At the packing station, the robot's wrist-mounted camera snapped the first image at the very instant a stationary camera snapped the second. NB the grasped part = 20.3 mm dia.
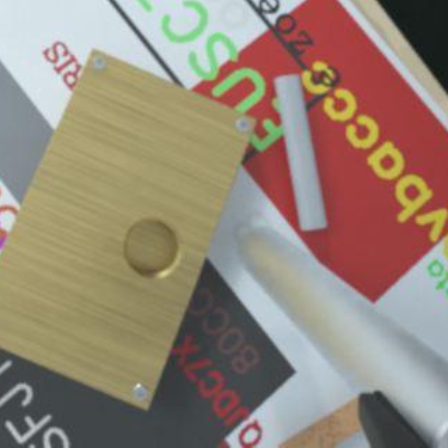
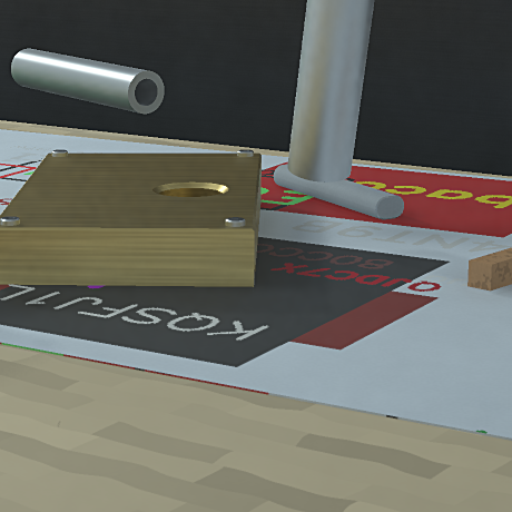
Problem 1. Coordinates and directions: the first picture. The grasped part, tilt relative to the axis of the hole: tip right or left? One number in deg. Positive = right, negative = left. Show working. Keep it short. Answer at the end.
Tip at (261, 251)
50 mm back along its center line: (318, 303)
If it were straight, that would be at (317, 265)
The difference has a component of 1.0 px right
At about 3.11 px/mm, that's 1.0 / 3.11 = 0.3 mm
Its back end leans asin(0.3 / 50) = 0° that way
Final answer: 0
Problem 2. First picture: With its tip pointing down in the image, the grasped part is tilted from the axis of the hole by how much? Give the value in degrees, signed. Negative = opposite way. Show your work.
Tip at (261, 251)
50 mm back along its center line: (318, 303)
If it were straight, that would be at (317, 265)
The difference has a component of 38.7 px down in the image
At about 3.35 px/mm, that's 38.7 / 3.35 = 11.6 mm
Its back end leans asin(11.6 / 50) = 13° that way, so its tip points up in the image
Final answer: -13
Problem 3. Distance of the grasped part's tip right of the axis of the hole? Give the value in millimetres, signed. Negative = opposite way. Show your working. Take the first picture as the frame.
Tip at (261, 251), hole at (153, 247)
Gap along the axis ≈ 3.5 mm
Pushed straight in, it lands at (258, 250)
Its miss has a component of 105.6 px right
Scale that way ≈ 2.43 px/mm
Offset = 105.6 / 2.43 = 43.5 mm
Final answer: 43.5
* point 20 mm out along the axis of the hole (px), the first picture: (161, 251)
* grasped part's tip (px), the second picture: (319, 169)
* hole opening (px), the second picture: (190, 189)
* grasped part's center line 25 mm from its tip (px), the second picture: (328, 96)
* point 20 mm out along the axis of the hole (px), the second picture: (190, 126)
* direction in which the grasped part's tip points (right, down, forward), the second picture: [-0.05, 0.88, 0.48]
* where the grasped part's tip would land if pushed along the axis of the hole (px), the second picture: (318, 180)
